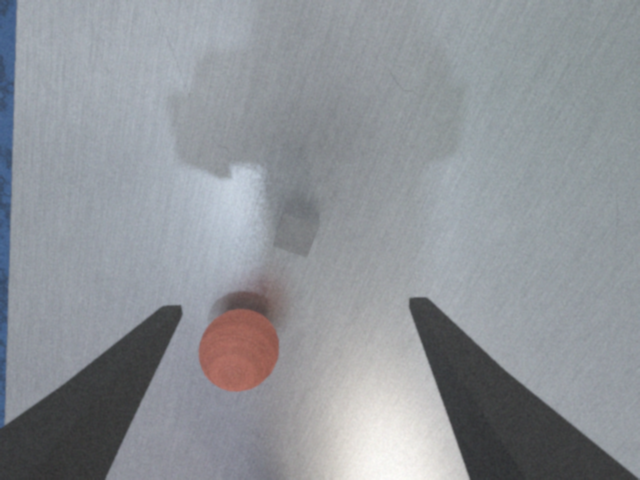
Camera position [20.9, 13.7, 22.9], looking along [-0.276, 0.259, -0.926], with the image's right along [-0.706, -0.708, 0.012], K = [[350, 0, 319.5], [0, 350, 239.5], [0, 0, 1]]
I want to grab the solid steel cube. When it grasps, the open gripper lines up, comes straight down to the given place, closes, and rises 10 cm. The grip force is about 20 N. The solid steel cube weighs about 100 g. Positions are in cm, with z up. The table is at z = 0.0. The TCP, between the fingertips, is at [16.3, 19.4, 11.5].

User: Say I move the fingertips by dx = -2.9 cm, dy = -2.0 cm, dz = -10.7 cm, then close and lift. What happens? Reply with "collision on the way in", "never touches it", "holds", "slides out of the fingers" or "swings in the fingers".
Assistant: collision on the way in
